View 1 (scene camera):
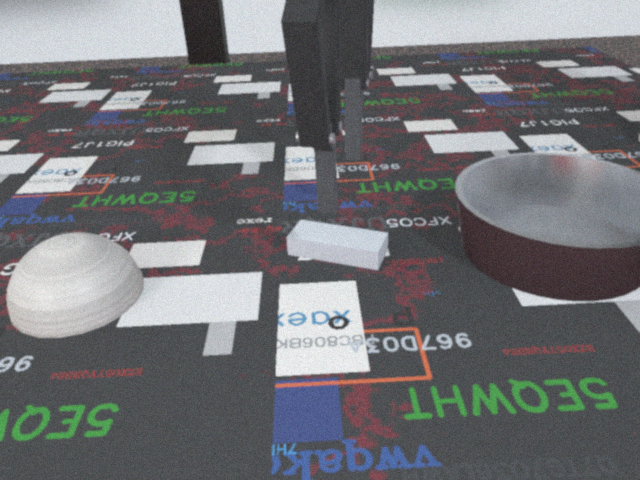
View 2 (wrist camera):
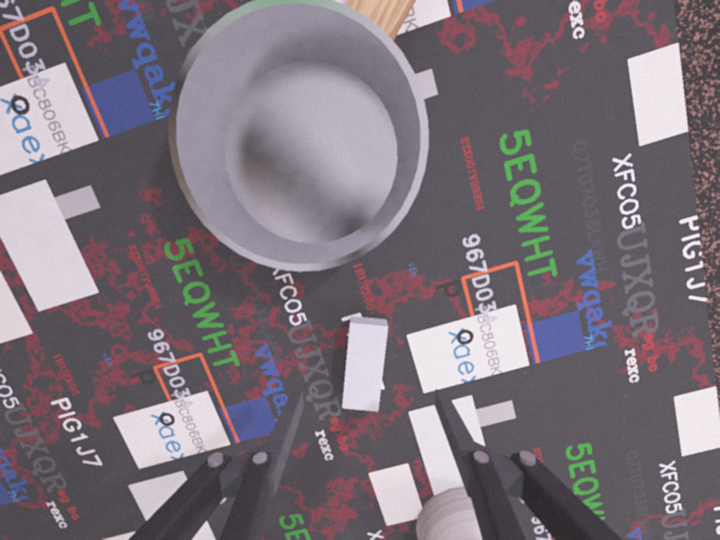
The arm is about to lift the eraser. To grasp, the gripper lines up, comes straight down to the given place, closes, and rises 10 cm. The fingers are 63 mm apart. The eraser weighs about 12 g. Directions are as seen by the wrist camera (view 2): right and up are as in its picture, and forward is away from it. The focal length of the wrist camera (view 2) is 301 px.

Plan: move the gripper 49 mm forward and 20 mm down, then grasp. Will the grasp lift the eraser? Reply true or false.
true
